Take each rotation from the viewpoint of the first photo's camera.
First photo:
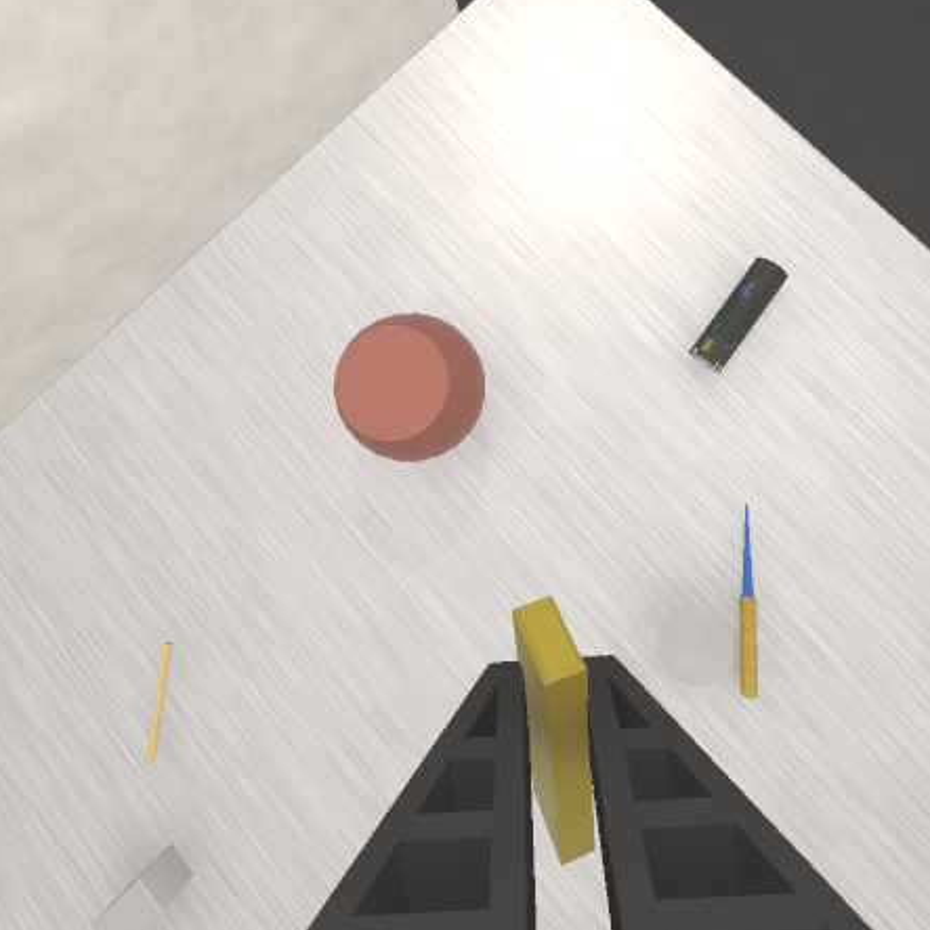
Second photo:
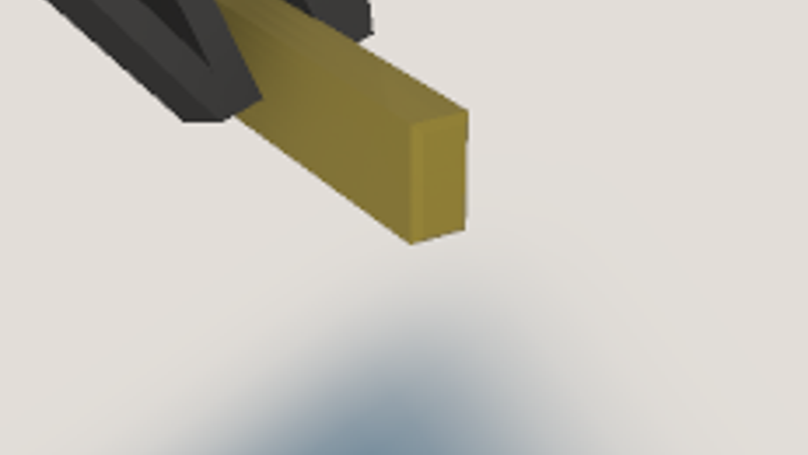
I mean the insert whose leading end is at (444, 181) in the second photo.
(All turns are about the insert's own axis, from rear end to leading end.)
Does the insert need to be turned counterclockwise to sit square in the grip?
no

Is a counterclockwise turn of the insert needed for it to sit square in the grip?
no

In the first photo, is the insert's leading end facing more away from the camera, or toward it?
away
